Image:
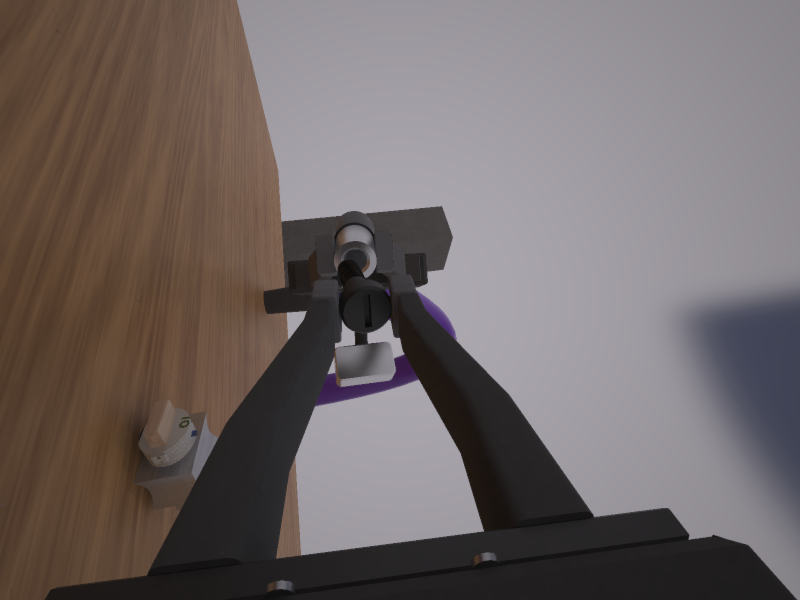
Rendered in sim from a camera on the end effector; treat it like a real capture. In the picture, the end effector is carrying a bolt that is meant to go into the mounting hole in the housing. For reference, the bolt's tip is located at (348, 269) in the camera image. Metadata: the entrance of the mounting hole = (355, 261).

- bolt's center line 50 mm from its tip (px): (367, 311)
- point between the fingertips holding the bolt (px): (364, 300)
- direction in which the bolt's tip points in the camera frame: [-0.28, -0.43, 0.86]
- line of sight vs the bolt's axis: 23 deg
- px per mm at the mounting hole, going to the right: 1.8
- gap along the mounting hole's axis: 7.3 mm
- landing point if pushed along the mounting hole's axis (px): (348, 263)
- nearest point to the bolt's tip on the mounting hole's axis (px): (355, 266)
